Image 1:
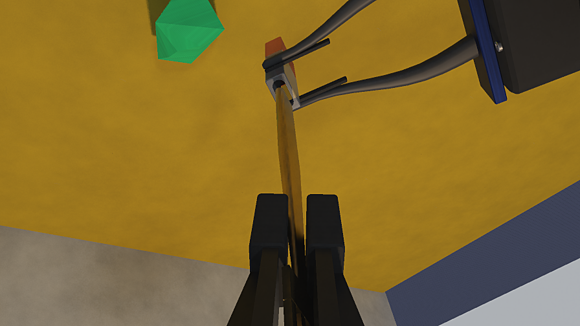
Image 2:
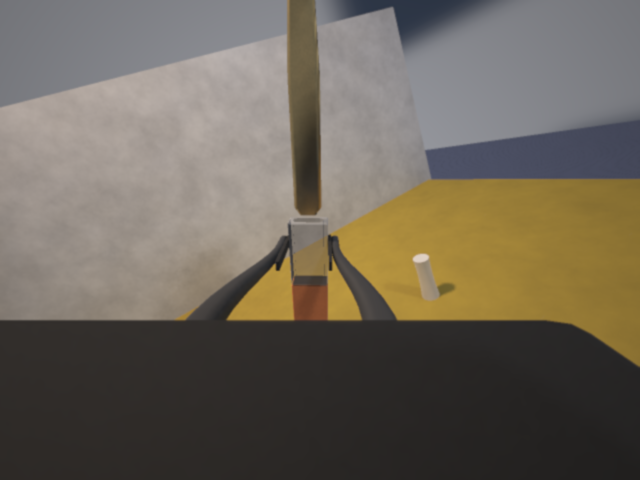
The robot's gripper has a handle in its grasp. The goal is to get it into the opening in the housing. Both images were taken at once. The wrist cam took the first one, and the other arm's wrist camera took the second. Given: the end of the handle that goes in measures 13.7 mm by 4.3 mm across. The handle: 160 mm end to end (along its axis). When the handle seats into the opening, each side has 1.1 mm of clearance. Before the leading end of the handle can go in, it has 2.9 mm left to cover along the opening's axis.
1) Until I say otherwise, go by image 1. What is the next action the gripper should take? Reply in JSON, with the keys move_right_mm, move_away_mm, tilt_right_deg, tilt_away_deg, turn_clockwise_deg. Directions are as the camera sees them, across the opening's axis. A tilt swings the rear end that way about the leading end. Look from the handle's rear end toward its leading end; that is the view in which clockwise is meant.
{"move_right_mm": -0.1, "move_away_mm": 0.0, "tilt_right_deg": 0, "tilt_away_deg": 0, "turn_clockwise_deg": 0}
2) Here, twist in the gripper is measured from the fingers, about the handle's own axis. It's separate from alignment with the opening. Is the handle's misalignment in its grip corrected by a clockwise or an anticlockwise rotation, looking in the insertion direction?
Clockwise
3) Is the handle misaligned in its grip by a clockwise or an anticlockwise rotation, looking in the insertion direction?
Anticlockwise
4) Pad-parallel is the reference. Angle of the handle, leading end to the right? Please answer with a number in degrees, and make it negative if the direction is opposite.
-4
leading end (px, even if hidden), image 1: x=283, y=96
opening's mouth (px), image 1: x=283, y=94
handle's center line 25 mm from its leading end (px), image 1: x=285, y=119
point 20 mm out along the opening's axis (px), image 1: x=284, y=111
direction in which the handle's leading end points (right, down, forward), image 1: [-0.05, -0.53, 0.85]
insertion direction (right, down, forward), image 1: [-0.05, -0.53, 0.85]
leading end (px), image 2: x=308, y=214
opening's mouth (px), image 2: x=308, y=220
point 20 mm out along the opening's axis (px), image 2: x=307, y=181
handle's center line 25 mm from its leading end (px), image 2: x=306, y=164
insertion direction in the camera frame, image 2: [0.00, 0.93, 0.38]
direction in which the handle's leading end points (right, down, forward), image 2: [0.00, 0.93, 0.38]
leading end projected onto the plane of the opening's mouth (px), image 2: x=308, y=220
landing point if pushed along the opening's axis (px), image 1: x=283, y=94
